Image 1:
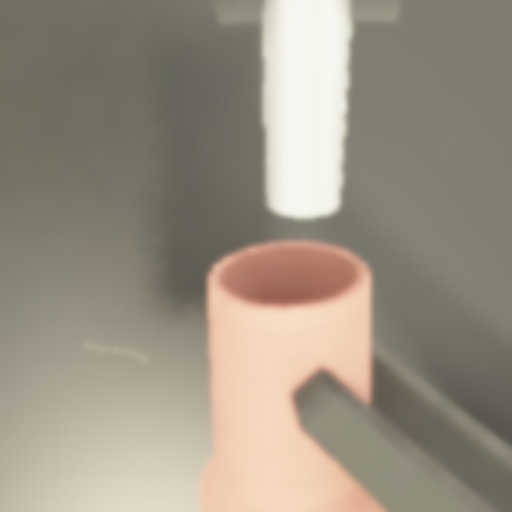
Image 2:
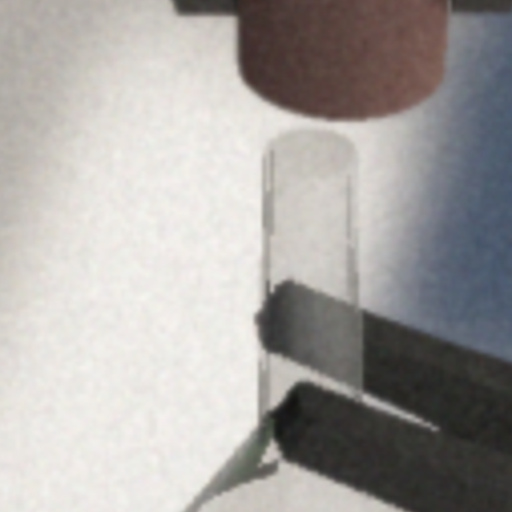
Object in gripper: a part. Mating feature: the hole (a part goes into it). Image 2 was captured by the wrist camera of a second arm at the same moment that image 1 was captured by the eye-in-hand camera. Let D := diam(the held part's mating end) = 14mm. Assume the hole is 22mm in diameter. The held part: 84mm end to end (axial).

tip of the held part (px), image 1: (303, 202)
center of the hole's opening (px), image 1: (289, 274)
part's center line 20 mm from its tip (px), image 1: (305, 80)
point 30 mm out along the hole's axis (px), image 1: (284, 88)
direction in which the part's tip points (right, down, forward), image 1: [-0.03, 0.97, 0.23]
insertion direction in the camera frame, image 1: [0.01, 0.98, 0.21]
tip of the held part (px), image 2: (309, 151)
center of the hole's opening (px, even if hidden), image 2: (341, 66)
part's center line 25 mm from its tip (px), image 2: (310, 318)
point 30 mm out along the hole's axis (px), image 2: (333, 267)
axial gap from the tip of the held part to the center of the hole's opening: 10.3 mm
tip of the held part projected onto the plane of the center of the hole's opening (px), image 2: (311, 78)
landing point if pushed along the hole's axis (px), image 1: (304, 263)

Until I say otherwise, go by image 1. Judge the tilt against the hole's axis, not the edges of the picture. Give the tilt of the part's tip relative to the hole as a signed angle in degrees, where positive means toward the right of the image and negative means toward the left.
-2°

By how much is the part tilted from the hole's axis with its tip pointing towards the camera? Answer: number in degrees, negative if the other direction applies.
-1

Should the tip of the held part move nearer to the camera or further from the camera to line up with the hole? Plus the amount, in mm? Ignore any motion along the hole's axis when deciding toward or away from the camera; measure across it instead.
3.8 mm nearer
